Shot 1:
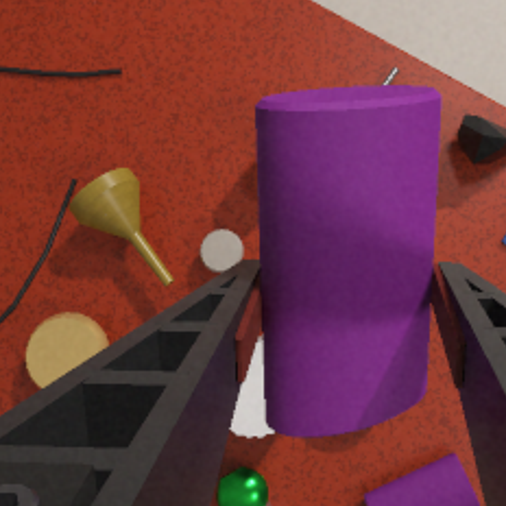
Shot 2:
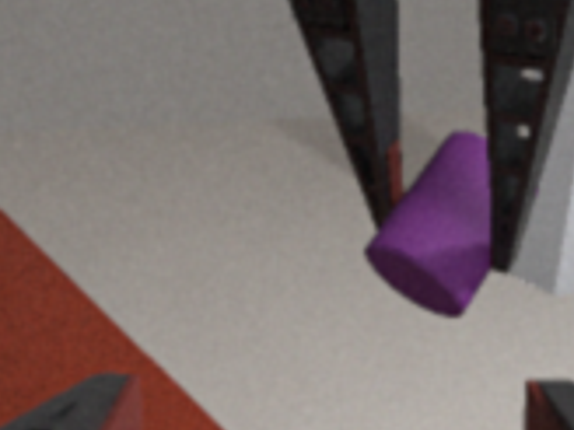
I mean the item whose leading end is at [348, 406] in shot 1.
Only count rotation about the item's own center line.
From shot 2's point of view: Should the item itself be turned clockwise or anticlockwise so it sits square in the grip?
anticlockwise

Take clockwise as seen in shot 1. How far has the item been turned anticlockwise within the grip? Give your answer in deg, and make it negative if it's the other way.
30

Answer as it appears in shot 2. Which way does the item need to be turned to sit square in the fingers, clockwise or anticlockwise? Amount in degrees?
30° anticlockwise

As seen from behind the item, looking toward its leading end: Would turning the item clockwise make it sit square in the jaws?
yes
